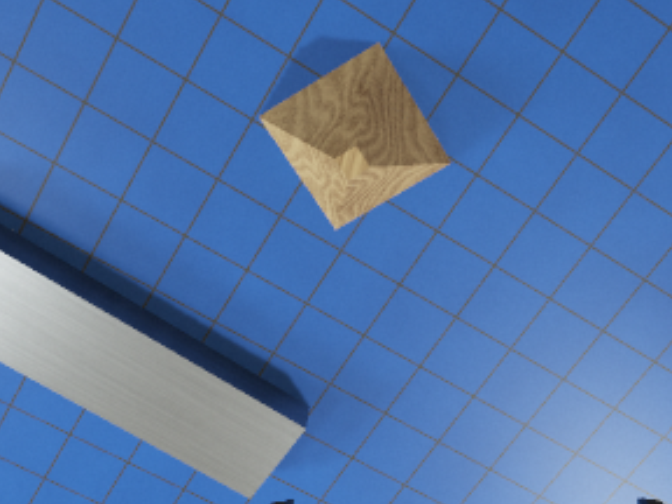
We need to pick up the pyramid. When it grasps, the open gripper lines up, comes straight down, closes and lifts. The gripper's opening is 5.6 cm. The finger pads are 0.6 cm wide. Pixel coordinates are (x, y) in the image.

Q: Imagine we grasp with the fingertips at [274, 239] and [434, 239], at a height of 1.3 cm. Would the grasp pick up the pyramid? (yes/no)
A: no
